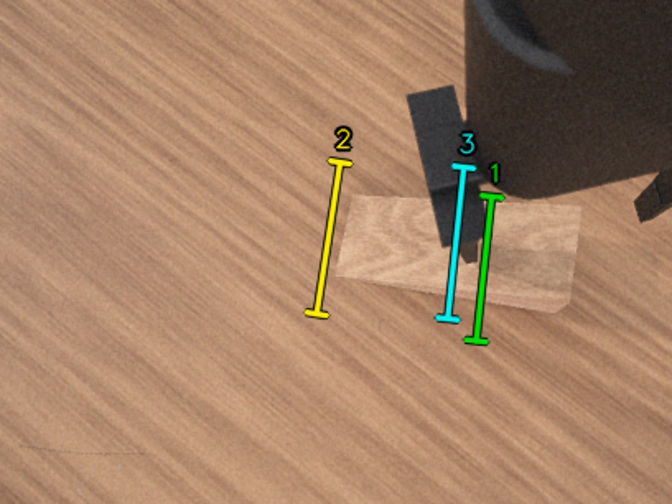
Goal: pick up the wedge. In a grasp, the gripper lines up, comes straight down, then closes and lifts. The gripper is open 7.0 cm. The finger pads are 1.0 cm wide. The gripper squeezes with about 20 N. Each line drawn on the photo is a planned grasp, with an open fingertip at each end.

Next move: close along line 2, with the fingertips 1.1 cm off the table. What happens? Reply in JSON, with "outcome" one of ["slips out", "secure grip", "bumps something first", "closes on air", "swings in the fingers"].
{"outcome": "closes on air"}
